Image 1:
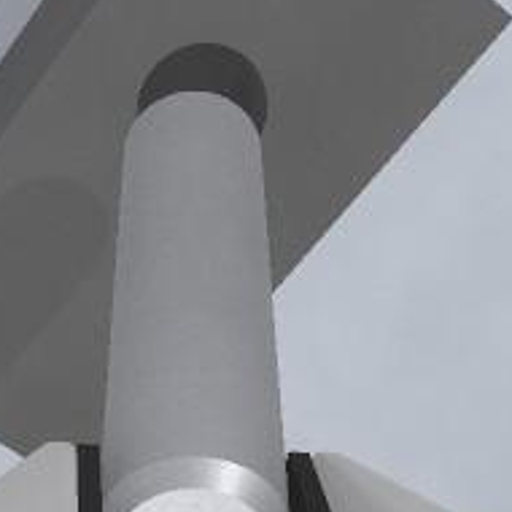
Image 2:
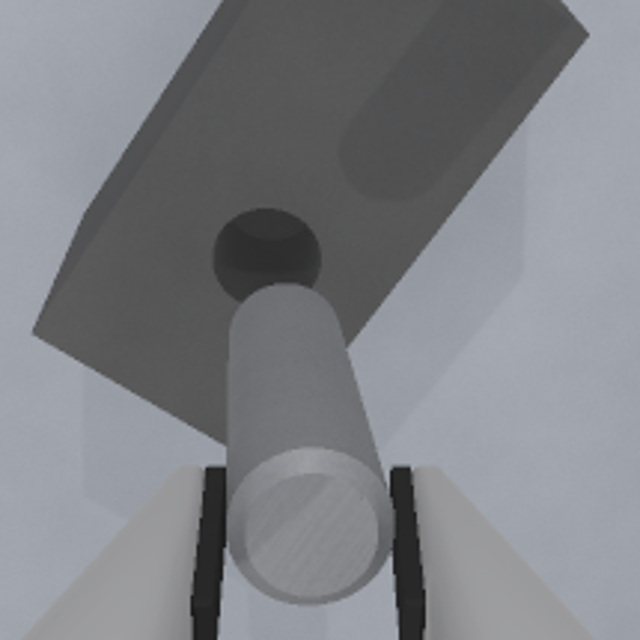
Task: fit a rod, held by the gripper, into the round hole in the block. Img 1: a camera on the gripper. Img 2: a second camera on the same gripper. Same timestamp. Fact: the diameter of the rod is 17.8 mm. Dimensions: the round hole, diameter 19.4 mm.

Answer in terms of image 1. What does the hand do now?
Swing the rod's tail end 6 deg to the right and 9 deg toward the viewer, pivoting on its tip. Shift the rod 2.7 mm to the right and 3.2 mm away from the viewer. Then push it straight in.
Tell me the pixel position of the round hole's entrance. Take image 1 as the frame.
(202, 110)
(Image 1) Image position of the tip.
(191, 148)
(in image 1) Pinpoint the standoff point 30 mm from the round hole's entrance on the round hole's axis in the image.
(220, 173)
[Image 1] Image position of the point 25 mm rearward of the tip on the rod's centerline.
(192, 247)
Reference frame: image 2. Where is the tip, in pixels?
(284, 334)
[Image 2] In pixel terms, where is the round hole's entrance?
(266, 259)
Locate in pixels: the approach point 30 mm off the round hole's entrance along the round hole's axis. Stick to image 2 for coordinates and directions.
(261, 333)
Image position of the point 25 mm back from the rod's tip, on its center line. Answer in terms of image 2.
(291, 382)
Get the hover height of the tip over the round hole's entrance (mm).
26.4 mm
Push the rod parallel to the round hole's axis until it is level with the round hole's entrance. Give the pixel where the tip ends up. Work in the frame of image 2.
(287, 270)
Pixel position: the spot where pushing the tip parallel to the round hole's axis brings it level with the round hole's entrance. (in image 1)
(178, 95)
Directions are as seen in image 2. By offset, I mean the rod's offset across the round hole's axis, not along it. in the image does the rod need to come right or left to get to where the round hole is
left
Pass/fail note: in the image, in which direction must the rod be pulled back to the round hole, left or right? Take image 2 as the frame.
Left
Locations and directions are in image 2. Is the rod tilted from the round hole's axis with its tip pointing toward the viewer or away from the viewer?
away
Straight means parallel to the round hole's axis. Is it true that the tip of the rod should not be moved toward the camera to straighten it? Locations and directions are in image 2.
No
